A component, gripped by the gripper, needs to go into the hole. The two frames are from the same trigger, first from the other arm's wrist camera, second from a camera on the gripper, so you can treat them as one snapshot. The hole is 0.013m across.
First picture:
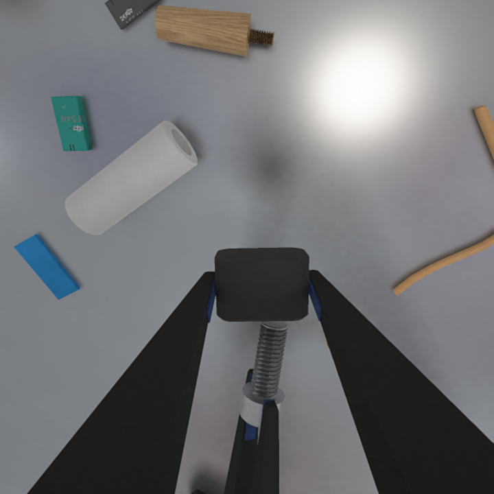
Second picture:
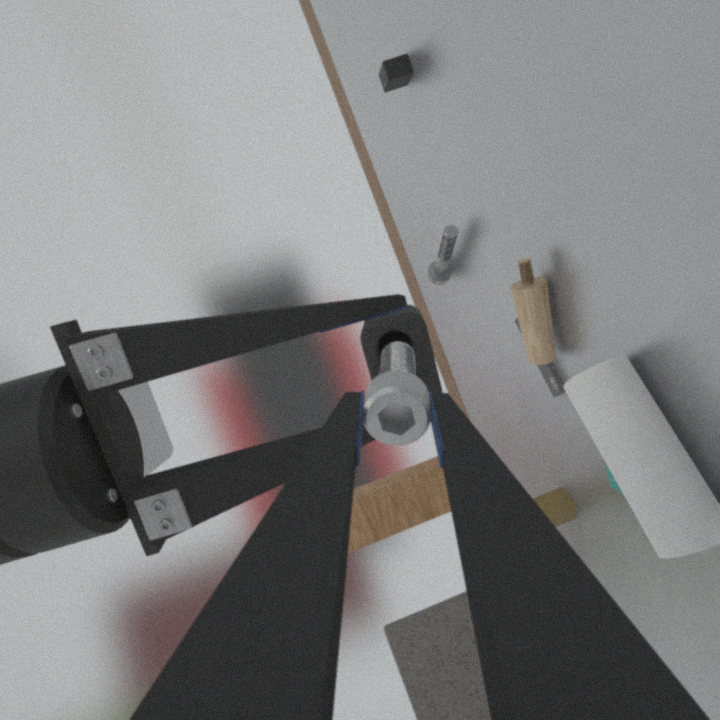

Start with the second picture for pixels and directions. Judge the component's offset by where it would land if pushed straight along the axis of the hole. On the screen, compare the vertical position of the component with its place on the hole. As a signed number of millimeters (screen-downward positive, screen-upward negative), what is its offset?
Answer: +2 mm
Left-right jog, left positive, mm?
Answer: 1 mm
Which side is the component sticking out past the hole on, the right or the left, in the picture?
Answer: right
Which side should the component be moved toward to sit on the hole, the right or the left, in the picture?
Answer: left
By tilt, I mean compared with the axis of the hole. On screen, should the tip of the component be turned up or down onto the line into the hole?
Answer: down
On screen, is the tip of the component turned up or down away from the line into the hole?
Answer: up
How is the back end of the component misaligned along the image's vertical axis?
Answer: Tilted down
